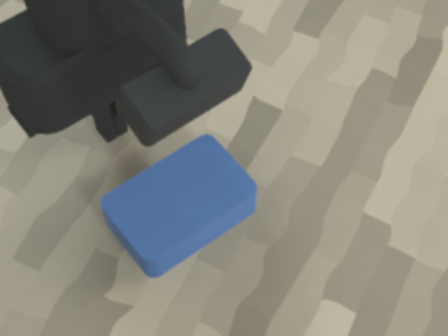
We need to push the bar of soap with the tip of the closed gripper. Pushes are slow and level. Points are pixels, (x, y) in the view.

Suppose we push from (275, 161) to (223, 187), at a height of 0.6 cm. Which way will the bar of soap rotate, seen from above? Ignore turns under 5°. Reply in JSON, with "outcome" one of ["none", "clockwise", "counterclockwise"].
{"outcome": "none"}
